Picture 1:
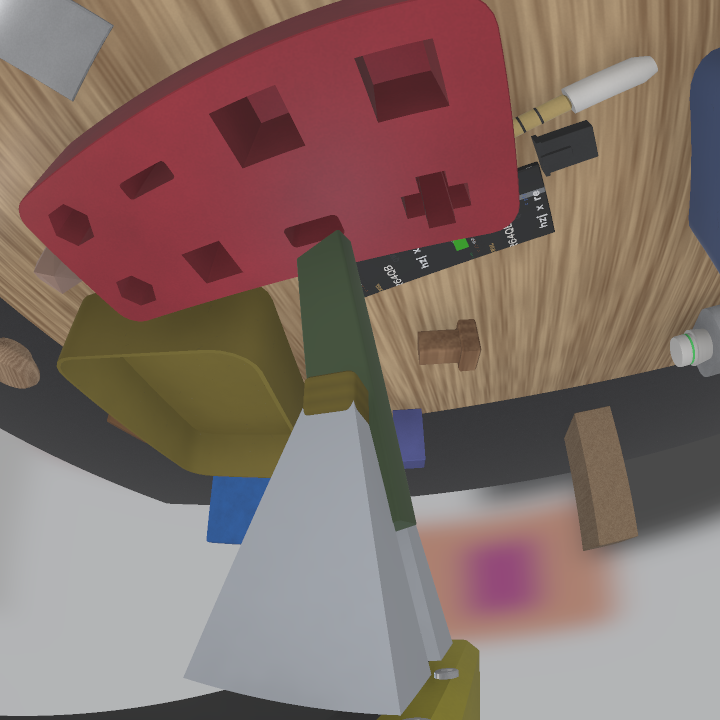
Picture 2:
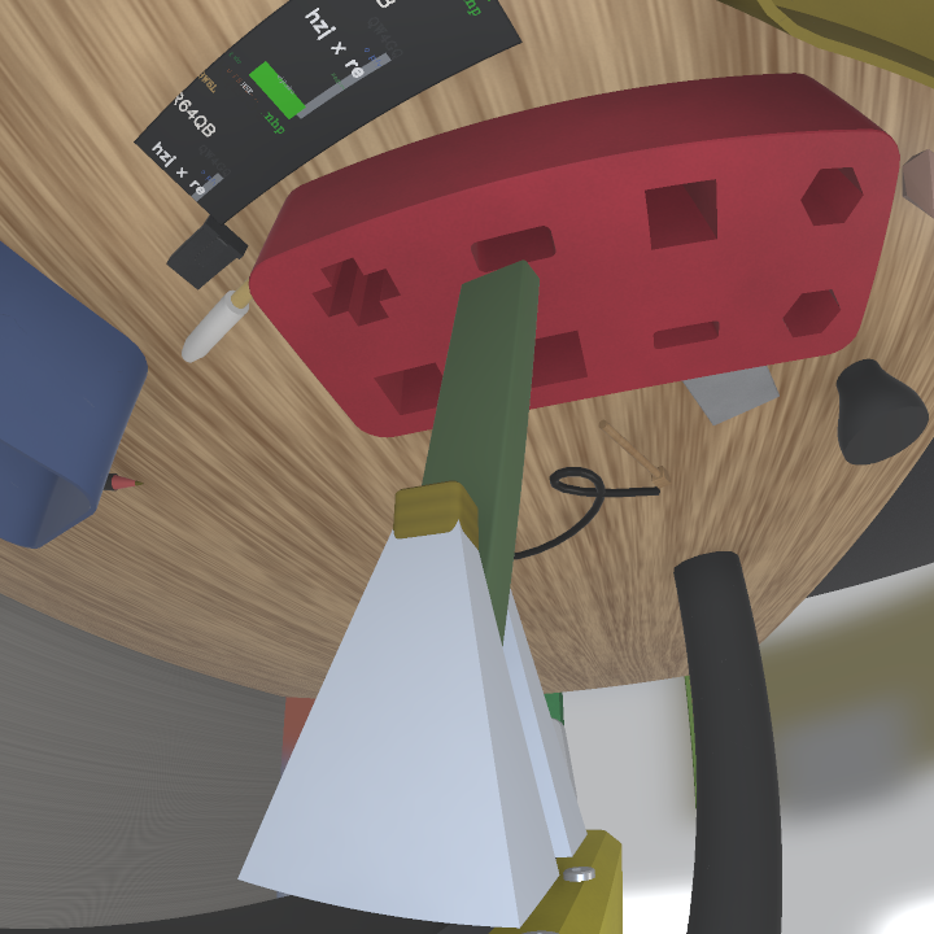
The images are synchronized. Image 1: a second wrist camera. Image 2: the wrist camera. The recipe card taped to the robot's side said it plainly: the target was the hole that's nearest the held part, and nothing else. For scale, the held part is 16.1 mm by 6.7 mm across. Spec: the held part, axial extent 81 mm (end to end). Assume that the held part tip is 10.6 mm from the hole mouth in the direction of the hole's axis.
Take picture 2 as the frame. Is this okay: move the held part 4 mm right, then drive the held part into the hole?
Not yet. Swing the held part's back end 9 degrees right and 5 degrees closer to the camera, pivoting on its tip. Twist it 17 degrees clockwise, as seen from its back end. Then make that move, and guide it straight in.
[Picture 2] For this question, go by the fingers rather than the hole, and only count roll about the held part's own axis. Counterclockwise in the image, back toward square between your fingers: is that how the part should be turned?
No
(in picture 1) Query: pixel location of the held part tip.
(323, 251)
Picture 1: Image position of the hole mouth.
(314, 231)
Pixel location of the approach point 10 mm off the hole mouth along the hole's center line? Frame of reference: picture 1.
(311, 253)
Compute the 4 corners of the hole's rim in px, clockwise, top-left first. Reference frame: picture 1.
(282, 229), (336, 213), (346, 234), (293, 248)
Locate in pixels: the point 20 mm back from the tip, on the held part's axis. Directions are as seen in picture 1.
(330, 296)
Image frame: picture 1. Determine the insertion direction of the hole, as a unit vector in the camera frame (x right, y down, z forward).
[0.00, -0.84, 0.54]
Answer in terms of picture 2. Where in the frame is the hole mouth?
(513, 249)
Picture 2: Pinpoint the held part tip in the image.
(499, 282)
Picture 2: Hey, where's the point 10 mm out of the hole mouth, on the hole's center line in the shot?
(517, 276)
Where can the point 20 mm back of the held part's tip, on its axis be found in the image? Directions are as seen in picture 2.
(489, 355)
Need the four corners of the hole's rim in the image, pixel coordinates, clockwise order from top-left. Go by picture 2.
(468, 244), (549, 224), (557, 255), (480, 273)
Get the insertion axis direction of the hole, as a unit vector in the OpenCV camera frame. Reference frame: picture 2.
[0.00, -0.84, 0.54]
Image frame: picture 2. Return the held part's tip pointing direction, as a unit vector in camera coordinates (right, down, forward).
[0.15, -0.88, 0.45]
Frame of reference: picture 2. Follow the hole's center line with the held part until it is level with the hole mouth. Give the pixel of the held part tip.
(497, 253)
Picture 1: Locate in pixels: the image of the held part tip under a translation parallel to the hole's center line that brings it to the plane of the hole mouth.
(325, 228)
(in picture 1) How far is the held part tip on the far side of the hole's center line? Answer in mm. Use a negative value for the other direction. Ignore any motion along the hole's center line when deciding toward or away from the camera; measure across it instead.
-2
